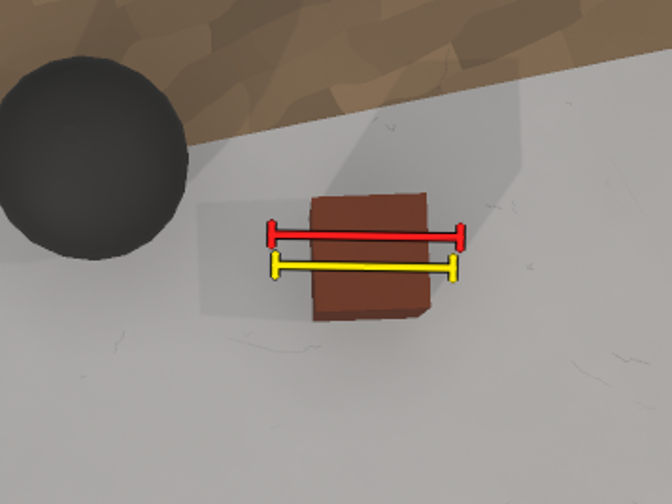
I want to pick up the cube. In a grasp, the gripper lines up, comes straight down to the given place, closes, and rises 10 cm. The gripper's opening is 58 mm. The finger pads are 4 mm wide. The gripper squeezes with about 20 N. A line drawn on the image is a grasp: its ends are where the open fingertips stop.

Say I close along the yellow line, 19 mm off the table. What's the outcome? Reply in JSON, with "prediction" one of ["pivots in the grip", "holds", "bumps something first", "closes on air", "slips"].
{"prediction": "holds"}
